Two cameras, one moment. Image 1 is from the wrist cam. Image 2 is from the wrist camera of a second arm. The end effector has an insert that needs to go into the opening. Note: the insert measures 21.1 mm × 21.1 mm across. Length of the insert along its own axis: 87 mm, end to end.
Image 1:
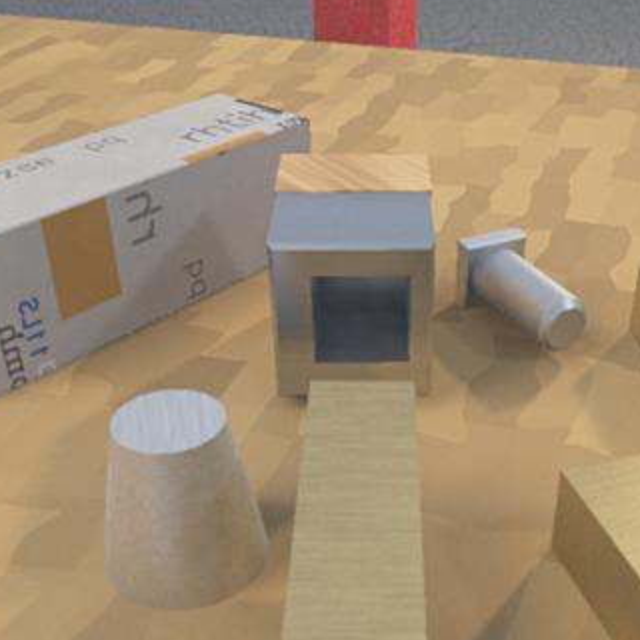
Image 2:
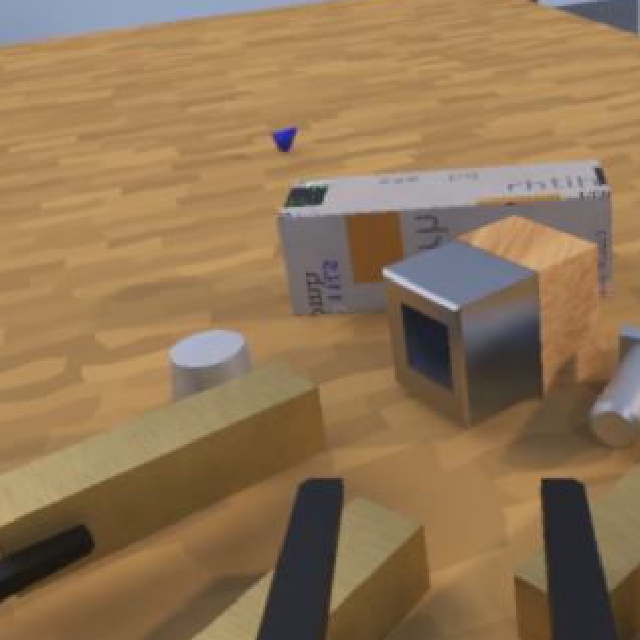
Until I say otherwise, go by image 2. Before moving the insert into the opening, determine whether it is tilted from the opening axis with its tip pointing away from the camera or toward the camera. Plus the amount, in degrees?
0 degrees
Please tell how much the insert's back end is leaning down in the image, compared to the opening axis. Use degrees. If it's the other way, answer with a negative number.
0
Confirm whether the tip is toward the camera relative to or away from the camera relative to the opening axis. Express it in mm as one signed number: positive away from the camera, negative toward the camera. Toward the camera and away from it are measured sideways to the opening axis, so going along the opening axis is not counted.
-1
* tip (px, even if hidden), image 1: x=362, y=422
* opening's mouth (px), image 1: x=361, y=320
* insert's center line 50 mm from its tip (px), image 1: x=358, y=587
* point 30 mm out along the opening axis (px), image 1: x=360, y=385
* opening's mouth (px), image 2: x=426, y=346
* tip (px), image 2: x=305, y=403
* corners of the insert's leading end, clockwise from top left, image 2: x=283, y=361, x=318, y=386, x=327, y=445, x=293, y=418
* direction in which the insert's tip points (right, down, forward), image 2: [0.78, -0.32, 0.54]
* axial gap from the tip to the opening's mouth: 45 mm
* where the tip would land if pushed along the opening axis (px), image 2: x=427, y=347
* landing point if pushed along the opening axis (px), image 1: x=364, y=319
